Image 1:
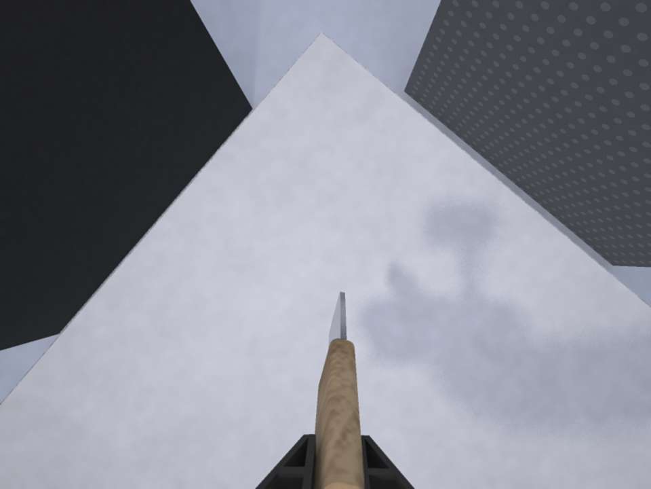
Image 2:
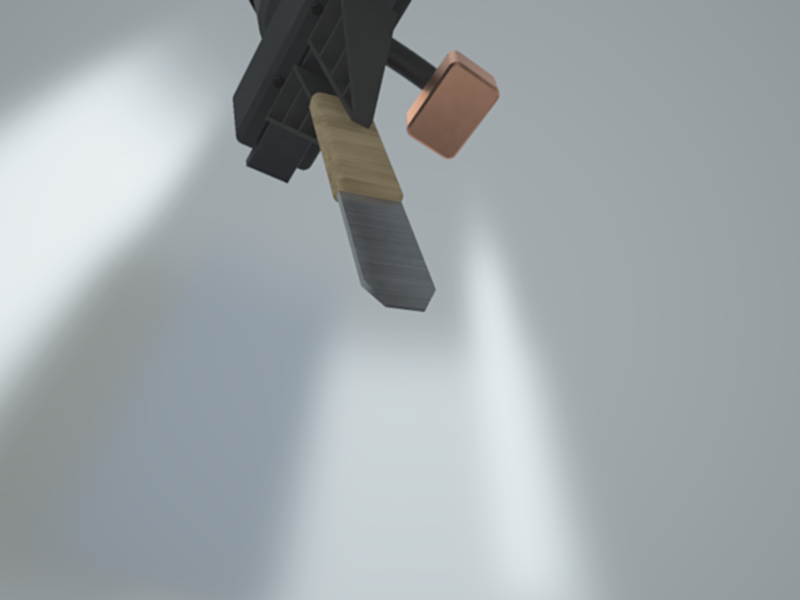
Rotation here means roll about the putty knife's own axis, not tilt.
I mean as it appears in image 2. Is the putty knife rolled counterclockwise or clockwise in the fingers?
counterclockwise
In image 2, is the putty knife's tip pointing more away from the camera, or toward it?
toward
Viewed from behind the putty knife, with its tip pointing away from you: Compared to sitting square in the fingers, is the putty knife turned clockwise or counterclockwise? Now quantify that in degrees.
14° clockwise
